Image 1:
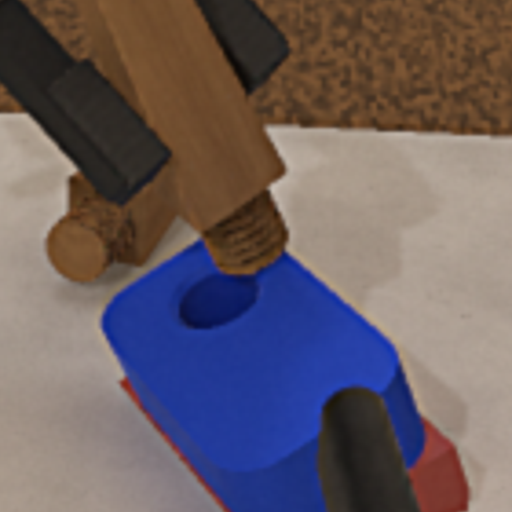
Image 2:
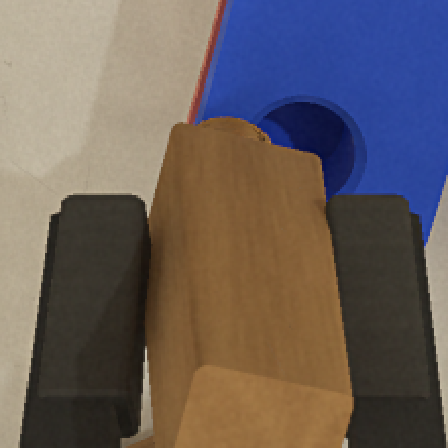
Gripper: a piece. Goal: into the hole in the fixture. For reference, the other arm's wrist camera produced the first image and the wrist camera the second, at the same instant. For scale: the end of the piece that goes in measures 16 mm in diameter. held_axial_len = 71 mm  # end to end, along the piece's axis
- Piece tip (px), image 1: (251, 248)
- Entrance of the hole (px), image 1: (215, 294)
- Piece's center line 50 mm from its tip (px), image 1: (151, 40)
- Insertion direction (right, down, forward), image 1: [0.38, 0.65, 0.66]
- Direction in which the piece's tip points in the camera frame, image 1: [0.41, 0.62, 0.67]
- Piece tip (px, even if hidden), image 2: (224, 165)
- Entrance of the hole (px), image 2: (302, 157)
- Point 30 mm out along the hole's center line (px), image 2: (318, 238)
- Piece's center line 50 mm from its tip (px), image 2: (242, 330)
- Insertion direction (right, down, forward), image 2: [-0.02, -0.14, 0.99]
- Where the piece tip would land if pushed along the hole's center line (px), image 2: (224, 161)
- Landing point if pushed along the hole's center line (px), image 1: (254, 254)
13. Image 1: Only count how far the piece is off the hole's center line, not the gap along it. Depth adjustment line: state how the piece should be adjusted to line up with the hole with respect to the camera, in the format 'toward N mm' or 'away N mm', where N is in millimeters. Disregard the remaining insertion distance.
toward 6.2 mm
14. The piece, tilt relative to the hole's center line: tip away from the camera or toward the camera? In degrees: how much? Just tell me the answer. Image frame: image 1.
Away, 1.2°
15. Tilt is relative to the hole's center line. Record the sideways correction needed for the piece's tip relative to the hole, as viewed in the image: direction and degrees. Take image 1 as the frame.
Left, 2.1°
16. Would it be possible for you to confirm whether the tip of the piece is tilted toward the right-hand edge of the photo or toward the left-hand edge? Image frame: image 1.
It is tilted toward the right-hand edge.
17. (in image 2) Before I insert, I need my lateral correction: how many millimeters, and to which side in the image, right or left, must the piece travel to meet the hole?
11.6 mm, right
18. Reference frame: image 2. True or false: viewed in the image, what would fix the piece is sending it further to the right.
True
